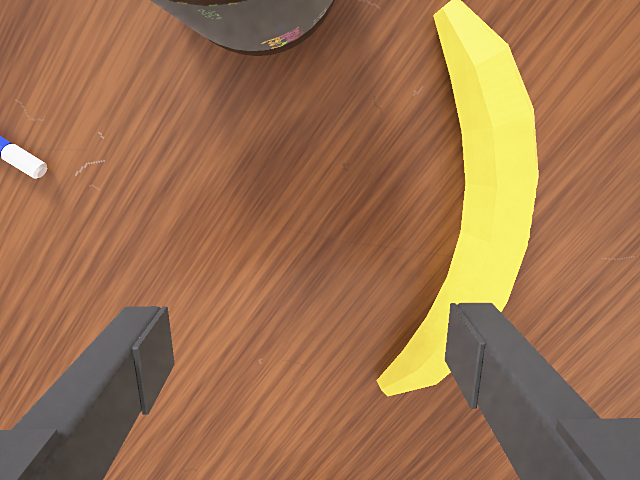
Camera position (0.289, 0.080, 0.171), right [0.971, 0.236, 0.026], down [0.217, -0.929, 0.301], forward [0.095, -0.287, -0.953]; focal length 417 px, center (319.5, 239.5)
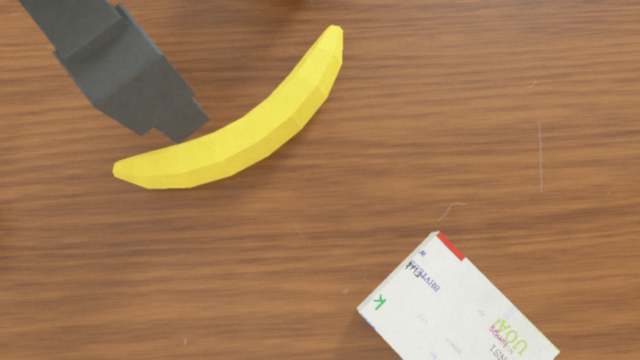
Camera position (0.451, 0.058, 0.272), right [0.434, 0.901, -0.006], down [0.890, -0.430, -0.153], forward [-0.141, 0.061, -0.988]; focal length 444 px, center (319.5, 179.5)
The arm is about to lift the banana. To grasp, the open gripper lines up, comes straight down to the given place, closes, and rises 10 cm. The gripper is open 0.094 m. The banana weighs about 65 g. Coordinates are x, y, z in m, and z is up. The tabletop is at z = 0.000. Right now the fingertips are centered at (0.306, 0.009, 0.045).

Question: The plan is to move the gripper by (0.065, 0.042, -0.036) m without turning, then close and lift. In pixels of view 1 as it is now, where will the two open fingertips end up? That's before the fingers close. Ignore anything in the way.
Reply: (373, 232) and (600, 230)

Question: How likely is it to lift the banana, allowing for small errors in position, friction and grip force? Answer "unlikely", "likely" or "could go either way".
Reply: likely
